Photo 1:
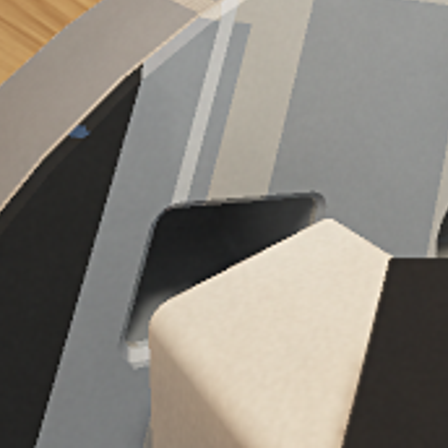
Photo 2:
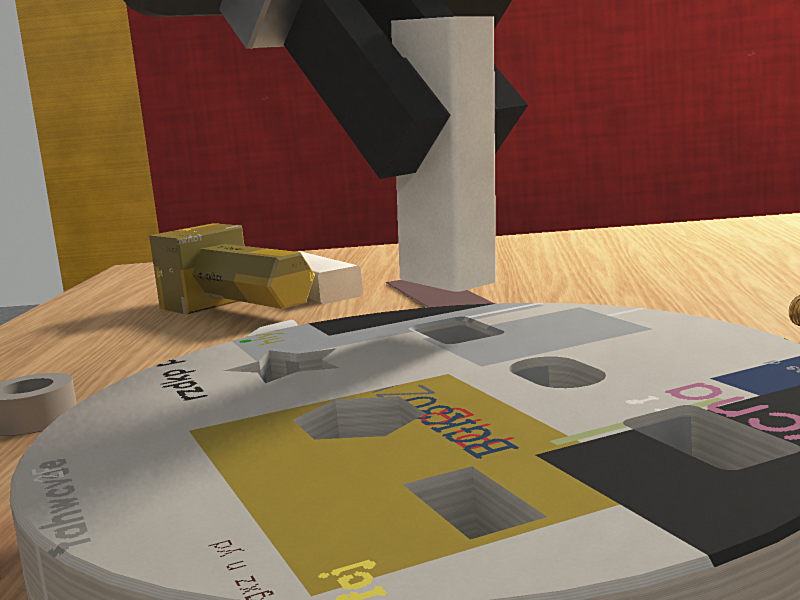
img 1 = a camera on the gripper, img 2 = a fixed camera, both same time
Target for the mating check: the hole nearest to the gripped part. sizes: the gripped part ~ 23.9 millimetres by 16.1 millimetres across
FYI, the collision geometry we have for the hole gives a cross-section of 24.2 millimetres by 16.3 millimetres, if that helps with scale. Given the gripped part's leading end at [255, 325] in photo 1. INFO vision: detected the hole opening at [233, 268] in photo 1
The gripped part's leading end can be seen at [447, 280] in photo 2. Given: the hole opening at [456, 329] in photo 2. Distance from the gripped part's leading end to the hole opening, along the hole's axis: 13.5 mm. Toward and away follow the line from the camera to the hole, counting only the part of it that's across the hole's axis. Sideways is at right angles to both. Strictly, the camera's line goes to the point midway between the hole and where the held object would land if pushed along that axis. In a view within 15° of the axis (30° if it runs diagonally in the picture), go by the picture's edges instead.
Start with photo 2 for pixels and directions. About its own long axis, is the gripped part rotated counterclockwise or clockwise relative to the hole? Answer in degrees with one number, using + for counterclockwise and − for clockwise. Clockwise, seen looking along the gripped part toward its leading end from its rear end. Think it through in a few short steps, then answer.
Across its leading end, its midline runs from [425, 285] to [467, 275]
Matched to the hole, that would run from [420, 283] to [472, 276]
So it's rolled about 18° counterclockwise
Answer: 18

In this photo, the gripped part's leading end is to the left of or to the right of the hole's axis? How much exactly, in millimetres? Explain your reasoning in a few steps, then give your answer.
Leading end at [447, 280], hole at [456, 329]
Gap along the axis ≈ 13.5 mm
Pushed straight in, it lands at [450, 327]
Its miss has a component of 4.9 px left
Scale that way ≈ 3.61 px/mm
Offset = 4.9 / 3.61 = 1.4 mm
Answer: Left, 1.4 mm

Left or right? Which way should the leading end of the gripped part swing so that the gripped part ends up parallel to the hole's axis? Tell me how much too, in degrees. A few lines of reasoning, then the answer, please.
Leading end at [447, 280]
50 mm back along its center line: [443, 95]
If it were straight, that would be at [432, 95]
The difference has a component of 10.9 px right
At about 3.79 px/mm, that's 10.9 / 3.79 = 2.9 mm
Its rear end leans asin(2.9 / 50) = 3° that way, so its leading end points left
Answer: Right, 3 degrees

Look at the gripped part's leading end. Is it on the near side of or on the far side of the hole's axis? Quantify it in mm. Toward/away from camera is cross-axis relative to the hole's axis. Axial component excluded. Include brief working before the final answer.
Photo 2: leading end at [447, 280], hole at [456, 329]
Photo 1: leading end at [255, 325], hole at [233, 268]
Let g be the gap along the axis, d the offset away from photo 2's camera, and s the offset to the right in photo 2
s ≈ -1.4 mm
In photo 2 it looks 13.8 mm out along the axis: 0.97 g + 0.25 d = 13.8
In photo 1 it looks 6.3 mm out along the axis: 0.6 g - 0.77 d - 0.21 s = 6.3
Solving: g = 13.5 mm, d = 2.7 mm
Answer: Far side, 2.7 mm

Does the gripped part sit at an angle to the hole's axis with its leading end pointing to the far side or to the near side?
Far side

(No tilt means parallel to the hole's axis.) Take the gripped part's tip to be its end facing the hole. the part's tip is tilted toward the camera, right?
no
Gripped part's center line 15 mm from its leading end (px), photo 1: [325, 392]
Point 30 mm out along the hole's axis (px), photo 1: [350, 401]
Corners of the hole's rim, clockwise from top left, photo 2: [411, 326], [462, 316], [503, 332], [449, 344]
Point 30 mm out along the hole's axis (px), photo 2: [447, 222]
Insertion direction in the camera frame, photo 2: [0.09, 0.97, 0.22]
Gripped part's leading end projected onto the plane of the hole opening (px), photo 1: [212, 272]
